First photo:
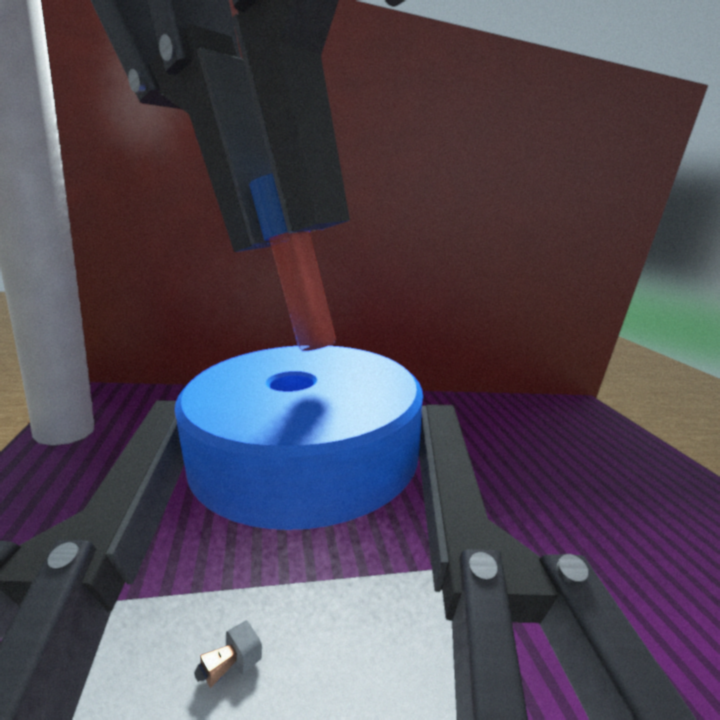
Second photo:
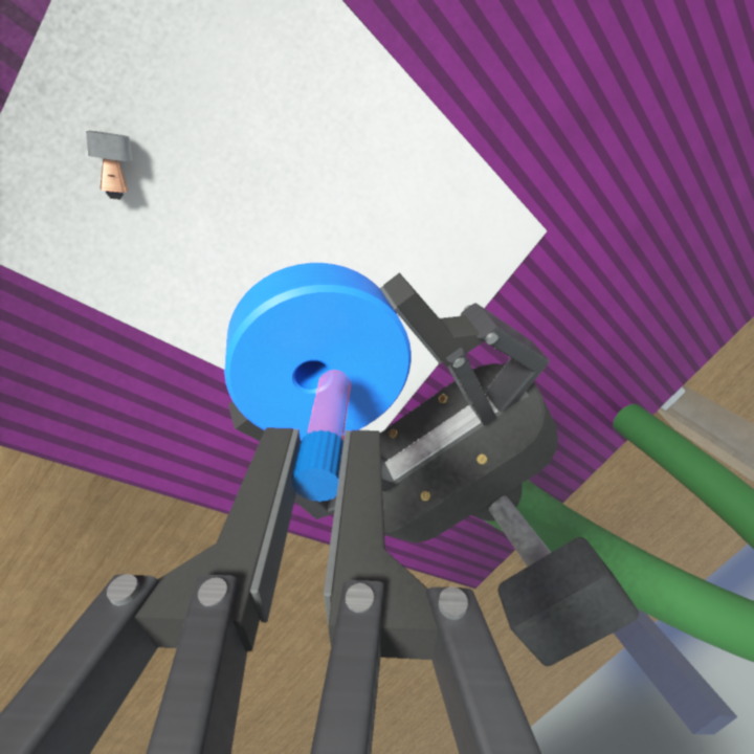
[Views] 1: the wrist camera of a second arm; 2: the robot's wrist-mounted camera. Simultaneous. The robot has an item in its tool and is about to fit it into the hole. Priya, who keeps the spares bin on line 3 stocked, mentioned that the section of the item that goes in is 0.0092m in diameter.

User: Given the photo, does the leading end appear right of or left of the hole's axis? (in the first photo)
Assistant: Right
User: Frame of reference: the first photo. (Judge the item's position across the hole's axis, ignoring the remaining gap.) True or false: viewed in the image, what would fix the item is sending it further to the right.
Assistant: False
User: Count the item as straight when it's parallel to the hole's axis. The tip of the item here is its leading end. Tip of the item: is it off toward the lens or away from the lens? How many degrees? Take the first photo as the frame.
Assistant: Toward the lens, 10.2°
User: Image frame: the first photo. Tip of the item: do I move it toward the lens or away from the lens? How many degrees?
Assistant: Away from the lens, 10.2°
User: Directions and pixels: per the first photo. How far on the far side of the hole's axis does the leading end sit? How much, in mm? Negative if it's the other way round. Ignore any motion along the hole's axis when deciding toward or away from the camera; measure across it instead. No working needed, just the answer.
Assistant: -1.4
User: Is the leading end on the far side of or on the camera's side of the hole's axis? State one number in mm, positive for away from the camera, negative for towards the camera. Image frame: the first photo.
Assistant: -1.4
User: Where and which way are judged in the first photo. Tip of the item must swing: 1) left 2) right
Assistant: 1
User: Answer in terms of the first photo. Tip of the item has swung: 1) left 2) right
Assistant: 2
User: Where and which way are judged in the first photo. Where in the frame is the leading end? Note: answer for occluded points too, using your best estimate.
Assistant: x=318, y=346
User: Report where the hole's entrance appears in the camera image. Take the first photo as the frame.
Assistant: x=291, y=380
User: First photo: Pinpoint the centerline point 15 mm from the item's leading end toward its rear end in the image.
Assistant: x=302, y=285
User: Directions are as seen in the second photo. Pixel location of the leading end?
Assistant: x=335, y=381
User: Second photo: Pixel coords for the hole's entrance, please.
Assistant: x=312, y=376
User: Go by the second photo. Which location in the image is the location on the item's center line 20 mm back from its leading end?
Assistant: x=326, y=428
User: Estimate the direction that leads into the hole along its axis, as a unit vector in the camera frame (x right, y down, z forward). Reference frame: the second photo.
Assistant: [-0.23, -0.58, 0.79]
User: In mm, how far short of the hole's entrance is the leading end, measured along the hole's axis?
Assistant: 9.3 mm
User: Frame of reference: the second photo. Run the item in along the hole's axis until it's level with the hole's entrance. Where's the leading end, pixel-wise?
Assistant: x=330, y=364
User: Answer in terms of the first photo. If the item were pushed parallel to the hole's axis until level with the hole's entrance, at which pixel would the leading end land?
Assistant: x=319, y=381
